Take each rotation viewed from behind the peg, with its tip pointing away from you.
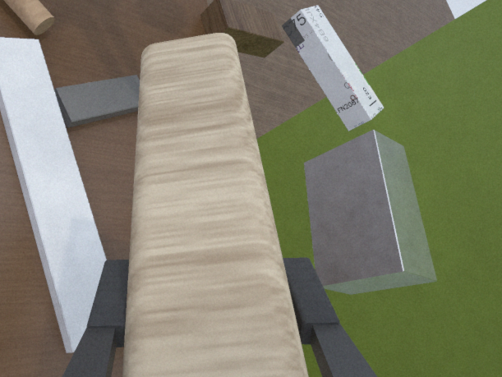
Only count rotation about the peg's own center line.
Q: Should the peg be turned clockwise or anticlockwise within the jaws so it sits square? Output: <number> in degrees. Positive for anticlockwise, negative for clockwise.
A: -10
